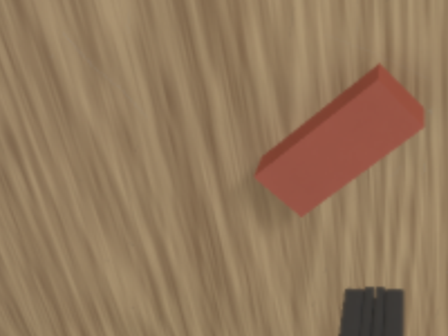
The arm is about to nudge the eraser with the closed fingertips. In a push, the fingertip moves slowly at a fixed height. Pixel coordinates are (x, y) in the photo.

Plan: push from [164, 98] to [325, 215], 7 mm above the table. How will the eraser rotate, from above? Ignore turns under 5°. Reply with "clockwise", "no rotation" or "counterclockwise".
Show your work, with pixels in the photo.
In the photo, it goes mostly right.
The center of mass is at [339, 142].
The push's line passes below the center of mass.
Pushing right, below the center of mass, turns it counterclockwise.
Answer: counterclockwise
